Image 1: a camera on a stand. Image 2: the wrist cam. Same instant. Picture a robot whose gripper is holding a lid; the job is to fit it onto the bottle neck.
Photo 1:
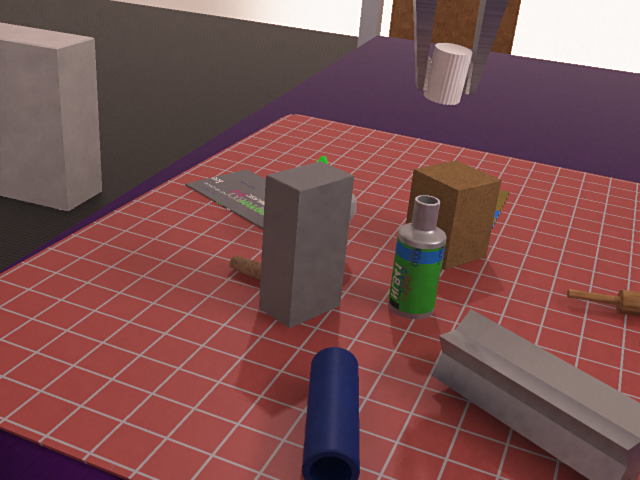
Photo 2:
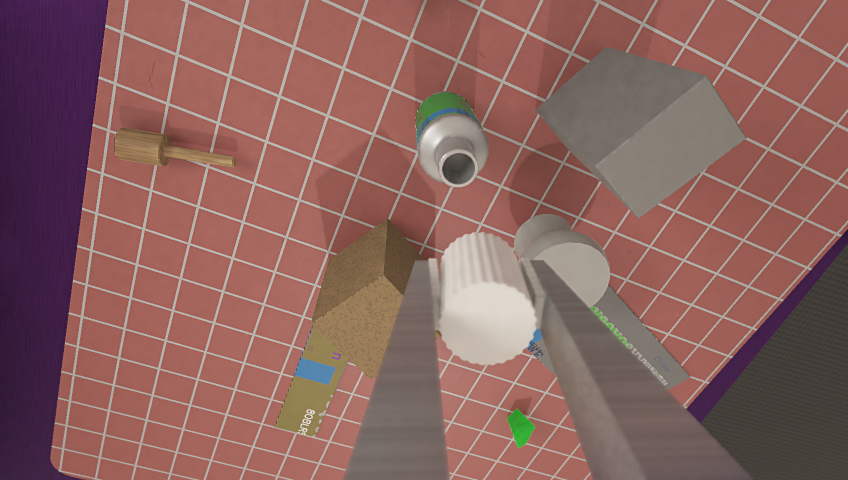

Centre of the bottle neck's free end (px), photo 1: (427, 200)
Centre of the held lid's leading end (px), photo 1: (441, 97)
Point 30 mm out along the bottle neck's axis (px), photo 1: (434, 155)
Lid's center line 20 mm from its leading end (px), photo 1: (449, 65)
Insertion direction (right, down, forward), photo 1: [-0.08, 0.90, 0.44]
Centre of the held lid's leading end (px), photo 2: (478, 268)
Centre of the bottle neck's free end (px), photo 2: (458, 168)
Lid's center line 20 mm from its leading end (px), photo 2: (484, 302)
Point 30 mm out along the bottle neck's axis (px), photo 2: (467, 197)
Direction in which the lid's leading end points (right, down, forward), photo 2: [0.04, -0.38, 0.93]
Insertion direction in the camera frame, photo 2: [-0.03, -0.46, 0.89]
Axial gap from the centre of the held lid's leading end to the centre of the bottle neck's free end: 63.9 mm
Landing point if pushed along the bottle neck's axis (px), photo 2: (457, 187)
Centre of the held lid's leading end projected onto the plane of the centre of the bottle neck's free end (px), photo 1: (426, 195)

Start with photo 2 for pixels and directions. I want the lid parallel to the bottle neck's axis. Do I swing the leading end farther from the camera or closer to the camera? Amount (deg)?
5.9° closer

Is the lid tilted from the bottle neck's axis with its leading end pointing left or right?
Right

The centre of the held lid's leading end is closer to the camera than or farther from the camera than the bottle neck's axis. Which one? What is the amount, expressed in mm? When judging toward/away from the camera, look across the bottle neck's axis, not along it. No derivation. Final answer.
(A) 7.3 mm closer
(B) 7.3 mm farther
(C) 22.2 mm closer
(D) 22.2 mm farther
B

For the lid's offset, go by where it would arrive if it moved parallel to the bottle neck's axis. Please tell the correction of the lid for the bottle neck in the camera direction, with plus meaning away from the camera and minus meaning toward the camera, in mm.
-7.3 mm

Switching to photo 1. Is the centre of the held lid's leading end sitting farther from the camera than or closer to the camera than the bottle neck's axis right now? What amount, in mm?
7.6 mm farther

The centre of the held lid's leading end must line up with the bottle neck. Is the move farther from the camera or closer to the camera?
Closer
